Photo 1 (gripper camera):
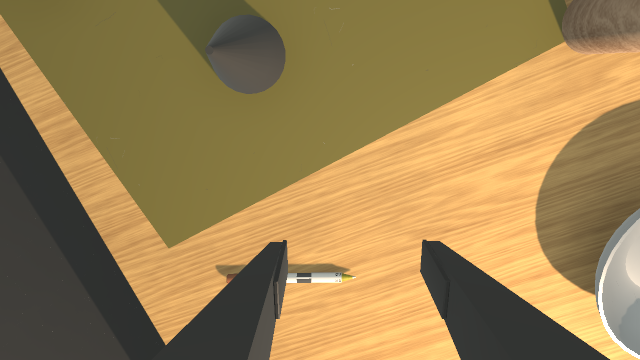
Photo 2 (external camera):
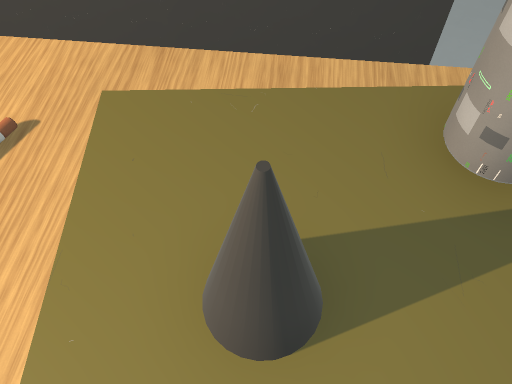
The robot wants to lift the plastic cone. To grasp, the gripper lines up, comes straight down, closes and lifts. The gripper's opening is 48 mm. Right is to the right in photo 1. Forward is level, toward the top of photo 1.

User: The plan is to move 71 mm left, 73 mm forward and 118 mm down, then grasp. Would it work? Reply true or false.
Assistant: true

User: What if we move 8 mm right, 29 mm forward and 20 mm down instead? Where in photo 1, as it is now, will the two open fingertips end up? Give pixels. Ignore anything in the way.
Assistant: (310, 164) and (434, 163)

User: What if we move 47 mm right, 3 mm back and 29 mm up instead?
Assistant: (440, 311) and (607, 311)

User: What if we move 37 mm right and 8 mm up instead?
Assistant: (394, 268) and (536, 267)

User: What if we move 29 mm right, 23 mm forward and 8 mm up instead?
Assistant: (372, 204) and (522, 203)
